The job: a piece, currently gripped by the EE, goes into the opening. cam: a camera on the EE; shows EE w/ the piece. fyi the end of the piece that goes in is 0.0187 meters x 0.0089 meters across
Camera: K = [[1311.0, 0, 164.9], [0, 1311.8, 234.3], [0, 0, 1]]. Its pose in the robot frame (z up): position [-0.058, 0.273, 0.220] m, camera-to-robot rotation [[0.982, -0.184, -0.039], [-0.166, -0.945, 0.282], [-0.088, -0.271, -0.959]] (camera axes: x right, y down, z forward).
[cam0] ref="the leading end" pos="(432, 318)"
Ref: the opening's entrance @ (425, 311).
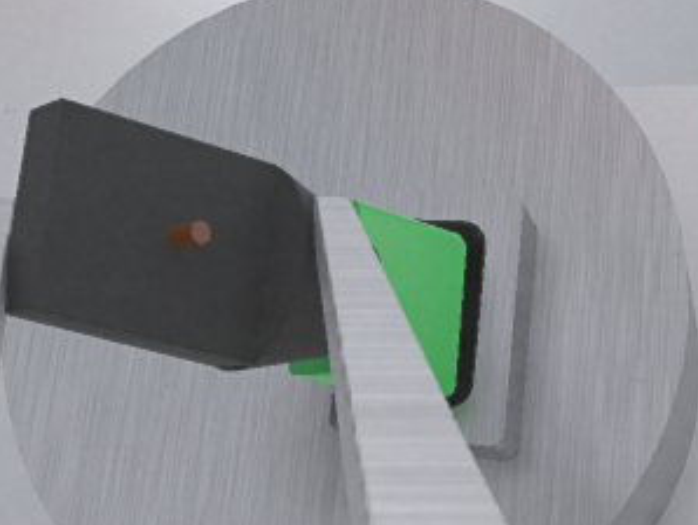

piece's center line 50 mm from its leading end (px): (54, 212)
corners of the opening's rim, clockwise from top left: (386, 222), (483, 225), (467, 405), (367, 397)
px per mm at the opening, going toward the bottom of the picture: 8.3
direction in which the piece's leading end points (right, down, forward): [0.81, 0.23, 0.53]
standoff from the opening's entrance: 3 mm
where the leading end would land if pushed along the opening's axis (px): (438, 325)
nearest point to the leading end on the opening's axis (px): (419, 304)
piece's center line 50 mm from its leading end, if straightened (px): (299, 169)

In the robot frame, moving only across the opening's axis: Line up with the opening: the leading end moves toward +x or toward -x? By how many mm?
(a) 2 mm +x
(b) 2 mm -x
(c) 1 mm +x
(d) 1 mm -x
d

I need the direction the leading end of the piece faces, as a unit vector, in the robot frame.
[0.74, -0.20, -0.65]

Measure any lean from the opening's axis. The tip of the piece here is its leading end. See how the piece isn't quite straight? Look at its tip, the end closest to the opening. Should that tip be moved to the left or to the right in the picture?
Left

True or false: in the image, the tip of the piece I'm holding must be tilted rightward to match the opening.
False

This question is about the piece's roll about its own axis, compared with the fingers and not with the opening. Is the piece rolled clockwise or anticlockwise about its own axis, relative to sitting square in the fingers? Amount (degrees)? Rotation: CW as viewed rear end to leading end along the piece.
clockwise, 13 degrees

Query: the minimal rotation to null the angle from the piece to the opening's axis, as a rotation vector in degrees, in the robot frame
[8, 31, -1]

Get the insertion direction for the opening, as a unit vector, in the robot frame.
[0.30, -0.10, -0.95]

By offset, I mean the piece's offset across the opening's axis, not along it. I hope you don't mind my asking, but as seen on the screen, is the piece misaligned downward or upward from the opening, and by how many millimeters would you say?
Downward, 2 mm

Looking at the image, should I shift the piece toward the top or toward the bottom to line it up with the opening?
Shift it toward the top of the image.
